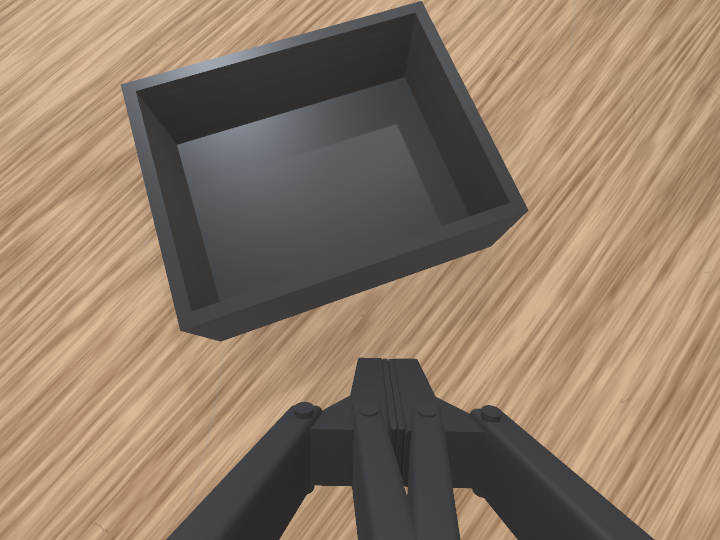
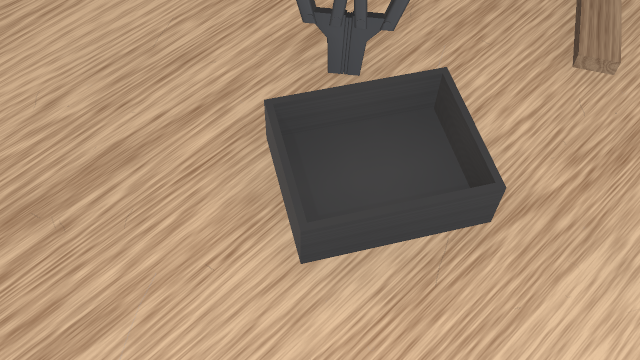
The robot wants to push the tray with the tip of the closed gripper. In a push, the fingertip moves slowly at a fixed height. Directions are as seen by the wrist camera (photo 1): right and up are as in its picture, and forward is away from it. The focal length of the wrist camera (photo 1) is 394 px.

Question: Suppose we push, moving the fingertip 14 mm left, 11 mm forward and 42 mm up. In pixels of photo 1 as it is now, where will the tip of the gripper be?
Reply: (345, 248)

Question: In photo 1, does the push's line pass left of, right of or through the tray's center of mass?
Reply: Through it

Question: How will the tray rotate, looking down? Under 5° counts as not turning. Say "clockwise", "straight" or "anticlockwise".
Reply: straight
